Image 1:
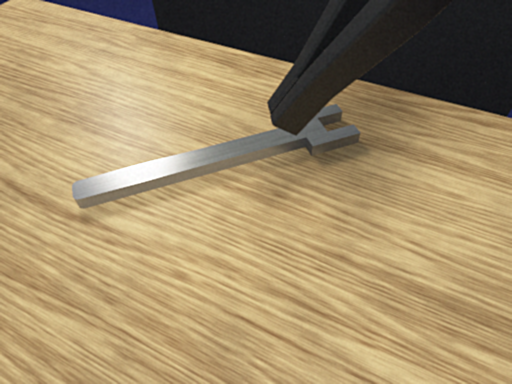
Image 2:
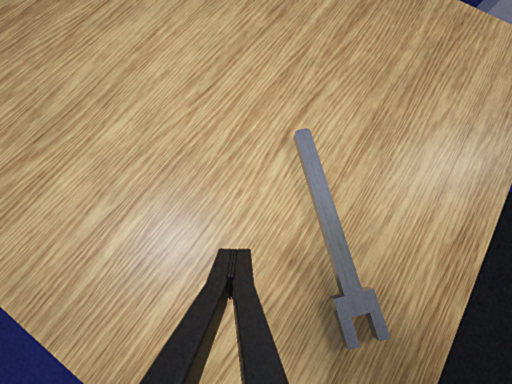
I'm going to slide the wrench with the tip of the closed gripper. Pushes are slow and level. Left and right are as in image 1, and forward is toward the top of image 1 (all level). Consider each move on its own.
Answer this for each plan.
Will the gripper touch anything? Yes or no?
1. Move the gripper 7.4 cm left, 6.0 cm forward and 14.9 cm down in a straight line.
Yes
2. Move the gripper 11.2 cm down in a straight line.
No
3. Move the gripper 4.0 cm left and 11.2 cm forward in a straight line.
No
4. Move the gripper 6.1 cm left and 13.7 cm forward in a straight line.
No
